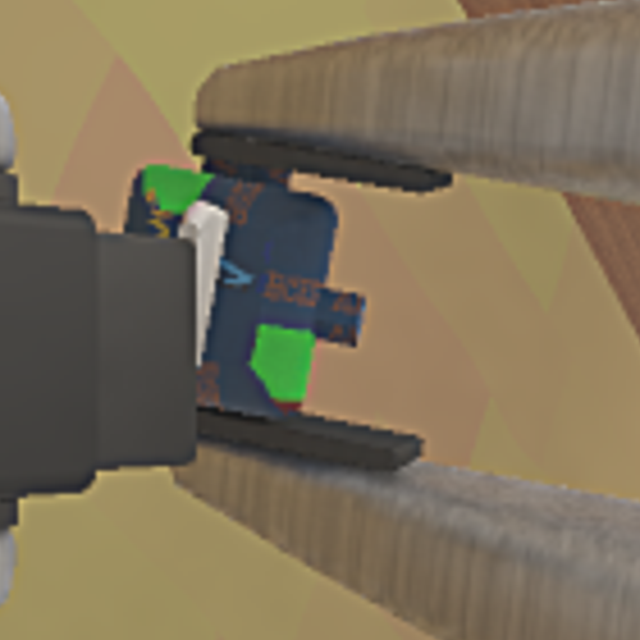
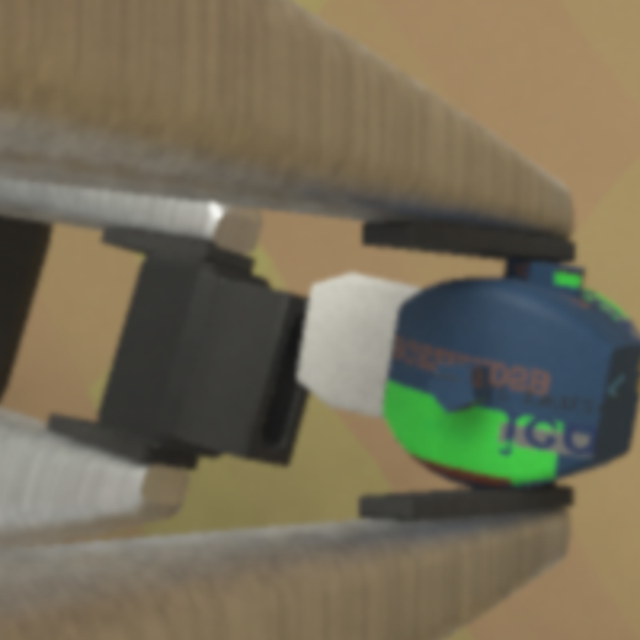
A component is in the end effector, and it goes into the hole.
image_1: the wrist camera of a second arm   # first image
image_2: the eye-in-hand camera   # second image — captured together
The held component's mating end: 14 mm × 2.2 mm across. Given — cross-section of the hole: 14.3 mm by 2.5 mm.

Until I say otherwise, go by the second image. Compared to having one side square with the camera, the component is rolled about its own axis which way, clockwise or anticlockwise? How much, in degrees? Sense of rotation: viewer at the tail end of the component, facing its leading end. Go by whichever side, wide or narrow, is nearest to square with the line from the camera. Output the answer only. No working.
8.8° anticlockwise
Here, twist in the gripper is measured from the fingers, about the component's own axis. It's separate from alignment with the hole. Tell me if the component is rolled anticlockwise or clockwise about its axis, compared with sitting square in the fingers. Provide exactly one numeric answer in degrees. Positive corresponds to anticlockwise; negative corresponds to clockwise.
4.0
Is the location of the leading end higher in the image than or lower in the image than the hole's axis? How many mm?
5 mm higher
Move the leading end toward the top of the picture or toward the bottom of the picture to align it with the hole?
down
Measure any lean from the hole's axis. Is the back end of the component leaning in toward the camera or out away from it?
away
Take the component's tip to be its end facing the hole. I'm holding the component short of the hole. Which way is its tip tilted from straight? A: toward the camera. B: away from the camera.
A
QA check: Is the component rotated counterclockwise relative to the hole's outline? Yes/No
Yes
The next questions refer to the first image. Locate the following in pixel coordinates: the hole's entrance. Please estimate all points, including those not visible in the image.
(167, 352)
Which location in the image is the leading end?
(178, 286)
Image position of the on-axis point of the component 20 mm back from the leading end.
(214, 291)
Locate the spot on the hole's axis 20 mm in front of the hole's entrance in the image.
(306, 353)
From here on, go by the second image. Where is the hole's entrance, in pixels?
(289, 380)
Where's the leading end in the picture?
(308, 332)
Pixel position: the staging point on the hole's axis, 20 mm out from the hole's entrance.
(406, 409)
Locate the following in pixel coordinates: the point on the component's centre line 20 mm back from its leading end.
(488, 372)
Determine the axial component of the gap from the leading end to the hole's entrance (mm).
1
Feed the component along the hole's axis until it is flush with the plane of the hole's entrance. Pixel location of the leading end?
(302, 331)
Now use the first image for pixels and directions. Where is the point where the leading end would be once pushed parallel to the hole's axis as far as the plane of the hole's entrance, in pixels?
(169, 285)
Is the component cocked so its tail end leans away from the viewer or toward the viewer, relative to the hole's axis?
away
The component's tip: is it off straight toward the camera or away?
Toward, by 27.0°.
